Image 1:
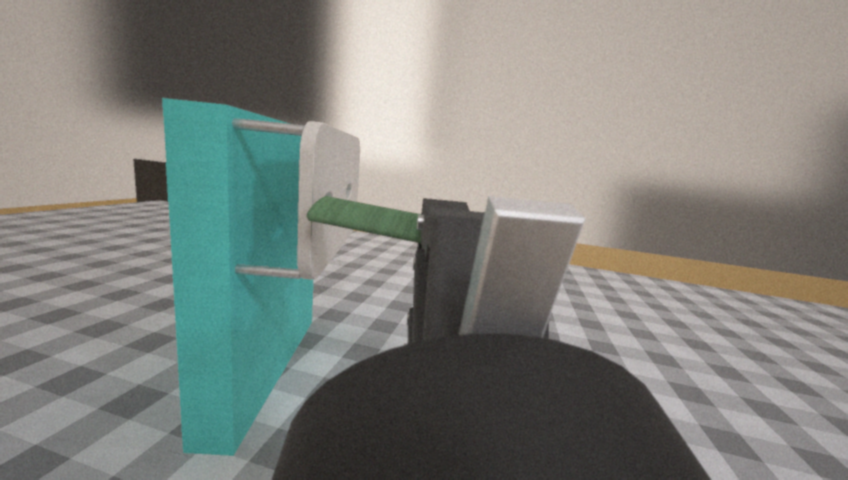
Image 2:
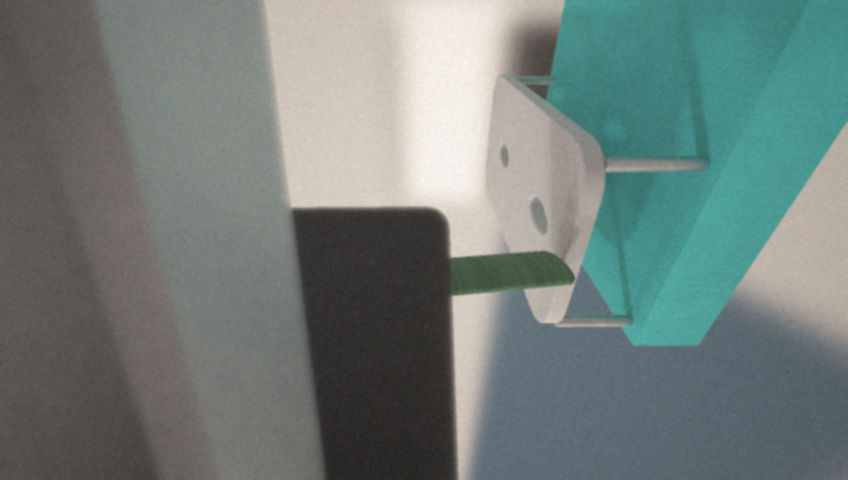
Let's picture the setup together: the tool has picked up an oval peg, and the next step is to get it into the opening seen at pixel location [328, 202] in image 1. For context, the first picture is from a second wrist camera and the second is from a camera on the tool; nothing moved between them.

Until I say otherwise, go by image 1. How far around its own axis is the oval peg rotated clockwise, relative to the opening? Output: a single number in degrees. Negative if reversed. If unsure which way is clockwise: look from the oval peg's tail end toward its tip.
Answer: -15
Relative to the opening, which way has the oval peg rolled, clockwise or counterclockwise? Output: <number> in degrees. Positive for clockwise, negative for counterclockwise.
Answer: -15
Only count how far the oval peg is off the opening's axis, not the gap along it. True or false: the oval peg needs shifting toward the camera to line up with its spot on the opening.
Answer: False
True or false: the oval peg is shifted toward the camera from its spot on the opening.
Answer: True
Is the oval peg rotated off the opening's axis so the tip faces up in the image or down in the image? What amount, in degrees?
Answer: 5° up
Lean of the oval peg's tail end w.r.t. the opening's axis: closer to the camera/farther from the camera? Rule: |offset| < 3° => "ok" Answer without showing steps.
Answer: closer
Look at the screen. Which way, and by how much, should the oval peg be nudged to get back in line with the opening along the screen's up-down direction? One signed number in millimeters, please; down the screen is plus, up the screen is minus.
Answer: -3.1 mm
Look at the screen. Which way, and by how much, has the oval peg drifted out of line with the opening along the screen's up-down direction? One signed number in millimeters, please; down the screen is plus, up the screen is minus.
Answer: +3.1 mm
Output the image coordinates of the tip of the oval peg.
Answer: (316, 207)
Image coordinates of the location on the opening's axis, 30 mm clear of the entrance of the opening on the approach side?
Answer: (379, 207)
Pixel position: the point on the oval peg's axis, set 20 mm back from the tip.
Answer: (356, 215)
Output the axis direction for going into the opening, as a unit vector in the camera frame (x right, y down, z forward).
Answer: [-0.99, -0.09, -0.05]
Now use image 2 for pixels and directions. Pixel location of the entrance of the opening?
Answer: (537, 213)
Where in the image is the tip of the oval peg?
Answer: (557, 266)
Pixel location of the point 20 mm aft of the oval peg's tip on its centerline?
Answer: (506, 270)
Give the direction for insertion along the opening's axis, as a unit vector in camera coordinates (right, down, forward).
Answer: [1.00, -0.01, -0.01]
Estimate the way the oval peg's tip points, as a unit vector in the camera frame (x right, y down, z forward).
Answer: [0.98, -0.06, 0.19]
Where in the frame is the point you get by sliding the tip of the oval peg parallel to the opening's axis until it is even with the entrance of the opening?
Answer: (563, 266)
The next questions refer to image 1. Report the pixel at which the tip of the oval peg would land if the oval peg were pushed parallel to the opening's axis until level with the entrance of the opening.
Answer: (312, 207)
